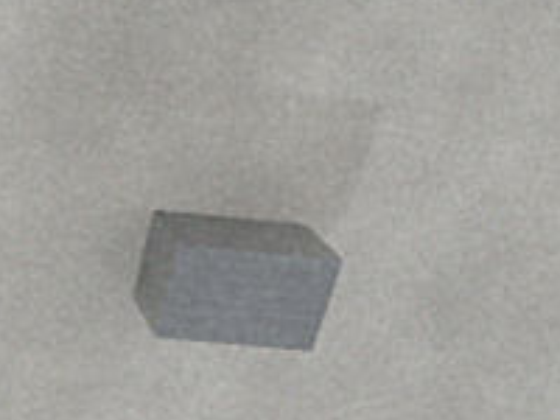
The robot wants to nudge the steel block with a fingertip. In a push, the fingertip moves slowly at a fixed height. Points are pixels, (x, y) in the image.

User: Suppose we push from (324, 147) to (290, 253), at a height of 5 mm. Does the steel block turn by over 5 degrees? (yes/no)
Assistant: yes
